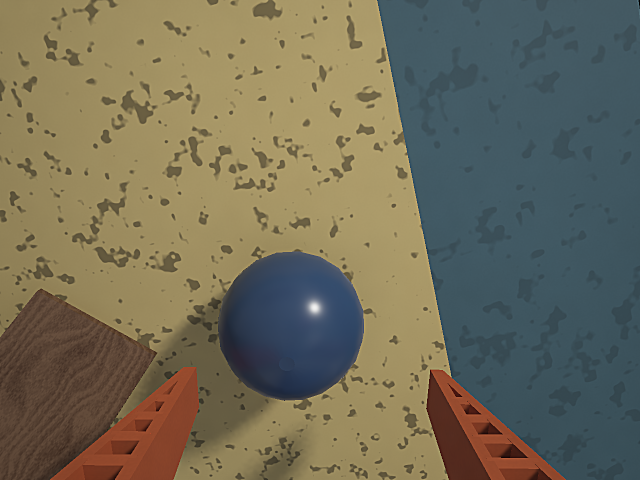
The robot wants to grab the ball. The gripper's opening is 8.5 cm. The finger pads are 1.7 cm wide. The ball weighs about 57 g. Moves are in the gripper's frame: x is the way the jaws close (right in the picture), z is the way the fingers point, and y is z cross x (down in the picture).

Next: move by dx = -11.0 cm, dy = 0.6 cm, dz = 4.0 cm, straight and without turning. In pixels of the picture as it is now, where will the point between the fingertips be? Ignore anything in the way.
[75, 343]

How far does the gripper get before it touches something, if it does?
About 2.8 cm

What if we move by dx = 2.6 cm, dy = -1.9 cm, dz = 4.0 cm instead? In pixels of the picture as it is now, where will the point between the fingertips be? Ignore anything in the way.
[373, 297]

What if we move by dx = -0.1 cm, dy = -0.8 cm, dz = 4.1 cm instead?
[311, 318]
